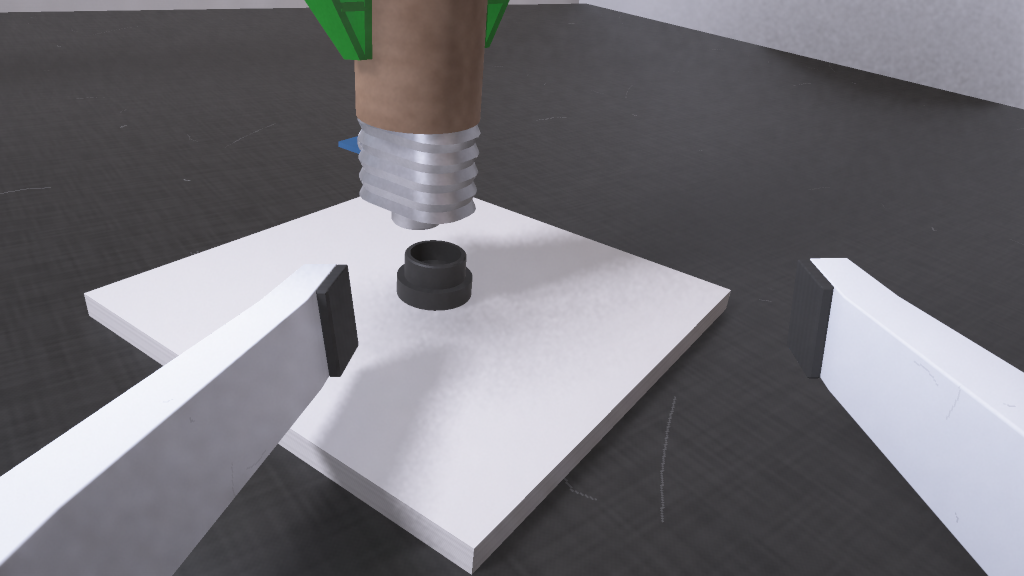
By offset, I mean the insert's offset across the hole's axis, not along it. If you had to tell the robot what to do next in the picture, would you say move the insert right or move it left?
I'd say move it right.
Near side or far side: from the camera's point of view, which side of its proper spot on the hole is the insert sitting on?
Far side
